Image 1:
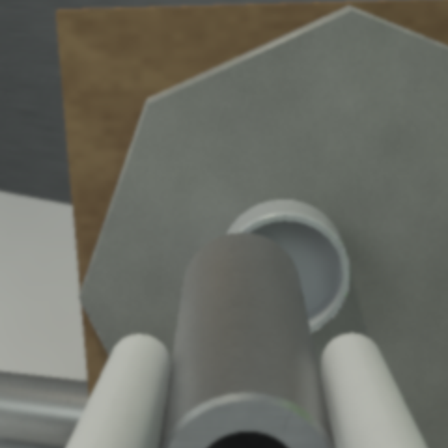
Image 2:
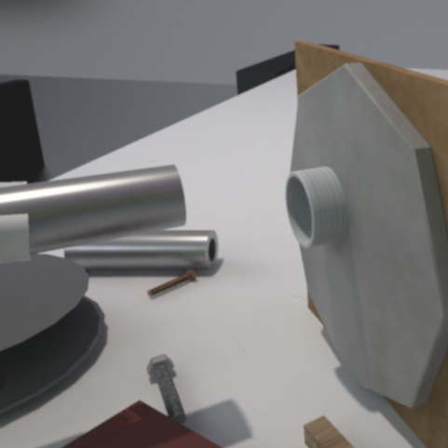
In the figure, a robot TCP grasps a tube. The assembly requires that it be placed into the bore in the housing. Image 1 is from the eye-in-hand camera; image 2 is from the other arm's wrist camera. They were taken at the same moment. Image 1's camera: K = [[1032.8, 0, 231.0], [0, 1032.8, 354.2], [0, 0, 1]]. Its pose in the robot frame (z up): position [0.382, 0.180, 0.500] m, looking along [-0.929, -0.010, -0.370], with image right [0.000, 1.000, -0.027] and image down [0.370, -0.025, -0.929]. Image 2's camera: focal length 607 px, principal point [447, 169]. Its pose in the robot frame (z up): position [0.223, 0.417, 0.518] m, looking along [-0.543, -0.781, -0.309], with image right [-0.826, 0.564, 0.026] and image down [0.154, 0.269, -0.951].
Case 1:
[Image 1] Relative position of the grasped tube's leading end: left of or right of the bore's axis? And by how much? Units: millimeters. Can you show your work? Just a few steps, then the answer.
Tip at [241, 289], bore at [284, 277]
Gap along the axis ≈ 43.4 mm
Pushed straight in, it lands at [241, 233]
Its miss has a component of 39.9 px left
Scale that way ≈ 4.11 px/mm
Offset = 39.9 / 4.11 = 9.7 mm
Answer: 9.7 mm left
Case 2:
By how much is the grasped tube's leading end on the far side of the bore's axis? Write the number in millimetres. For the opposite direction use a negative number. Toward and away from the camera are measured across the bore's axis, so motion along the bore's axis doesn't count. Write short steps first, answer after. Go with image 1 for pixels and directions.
Image 1: tip at [241, 289], bore at [284, 277]
Image 2: tip at [178, 195], bore at [298, 210]
Let g be the gap along the axis, d the offset away from image 1's camera, and s the offset to the right in image 1
s ≈ -9.7 mm
In image 1 it looks 1.2 mm out along the axis: 0.3 g + 0.95 d + 0.06 s = 1.2
In image 2 it looks 42.8 mm out along the axis: 0.95 g + 0.1 d - 0.3 s = 42.8
Solving: g = 43.2 mm, d = -11.8 mm
Answer: -11.8
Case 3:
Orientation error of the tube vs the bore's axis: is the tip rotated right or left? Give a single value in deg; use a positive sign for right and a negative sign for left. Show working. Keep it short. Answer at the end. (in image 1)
Tip at [241, 289]
50 mm back along its center line: [244, 387]
If it were straight, that would be at [242, 388]
The difference has a component of 2.2 px right
At about 6.35 px/mm, that's 2.2 / 6.35 = 0.3 mm
Its rear end leans asin(0.3 / 50) = 0° that way
Answer: 0
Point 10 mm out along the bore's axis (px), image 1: [286, 290]
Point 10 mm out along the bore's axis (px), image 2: [275, 214]
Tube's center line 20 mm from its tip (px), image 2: [120, 204]
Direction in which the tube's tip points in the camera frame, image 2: [0.83, -0.15, 0.54]
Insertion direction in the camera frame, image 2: [0.83, -0.15, 0.54]
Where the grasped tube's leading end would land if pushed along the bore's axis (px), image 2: [288, 177]
